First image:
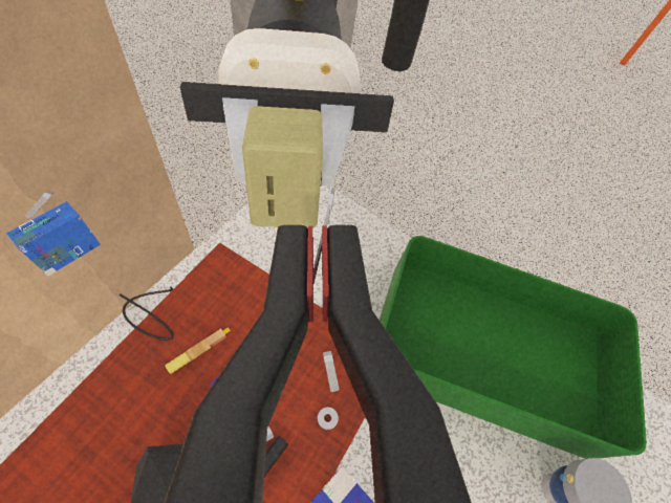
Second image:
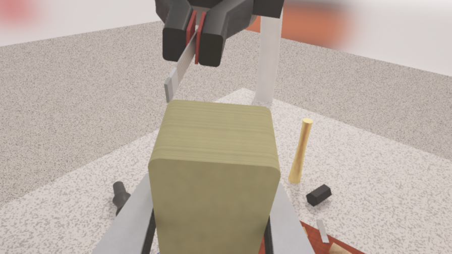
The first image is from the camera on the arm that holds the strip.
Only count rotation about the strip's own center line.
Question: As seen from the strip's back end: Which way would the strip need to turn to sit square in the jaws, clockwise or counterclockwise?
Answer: Counterclockwise
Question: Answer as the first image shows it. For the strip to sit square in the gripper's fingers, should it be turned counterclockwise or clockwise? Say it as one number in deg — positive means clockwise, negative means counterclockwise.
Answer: -5
